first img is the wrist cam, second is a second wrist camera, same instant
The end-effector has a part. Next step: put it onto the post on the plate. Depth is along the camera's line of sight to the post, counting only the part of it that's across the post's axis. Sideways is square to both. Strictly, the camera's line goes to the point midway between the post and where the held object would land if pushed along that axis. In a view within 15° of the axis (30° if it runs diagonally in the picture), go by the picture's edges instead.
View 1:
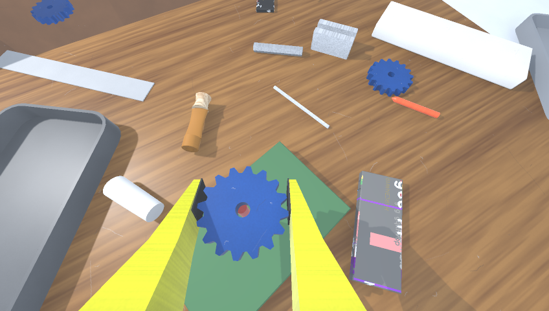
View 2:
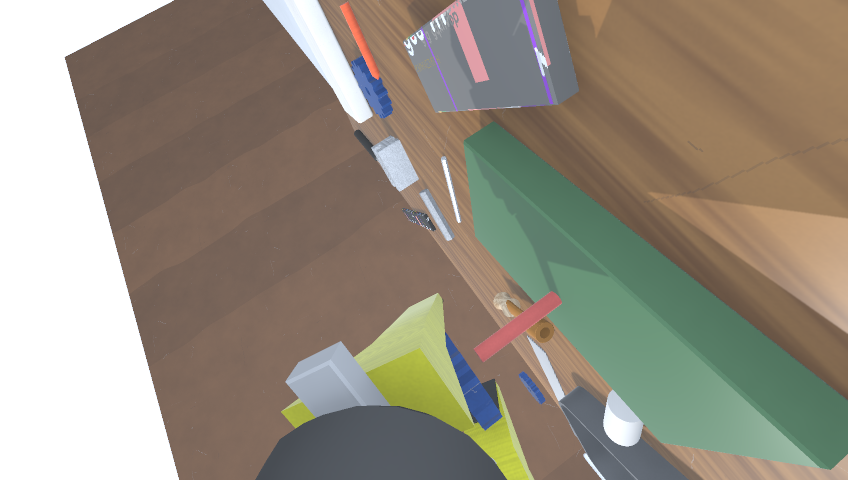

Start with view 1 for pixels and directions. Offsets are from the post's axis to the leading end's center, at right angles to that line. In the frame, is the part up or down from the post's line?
It's down from the line in the frame.

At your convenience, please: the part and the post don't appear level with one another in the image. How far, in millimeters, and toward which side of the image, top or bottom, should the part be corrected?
Toward the top, 2.9 mm

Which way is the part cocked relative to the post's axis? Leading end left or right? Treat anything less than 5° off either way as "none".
none
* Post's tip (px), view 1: (240, 207)
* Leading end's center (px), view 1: (244, 211)
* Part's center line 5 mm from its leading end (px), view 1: (243, 210)
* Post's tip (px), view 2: (478, 355)
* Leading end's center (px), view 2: (465, 362)
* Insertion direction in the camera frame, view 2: [0.82, -0.56, 0.12]
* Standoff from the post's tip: 5.3 mm
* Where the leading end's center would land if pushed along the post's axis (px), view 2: (477, 353)
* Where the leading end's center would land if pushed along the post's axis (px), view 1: (246, 213)
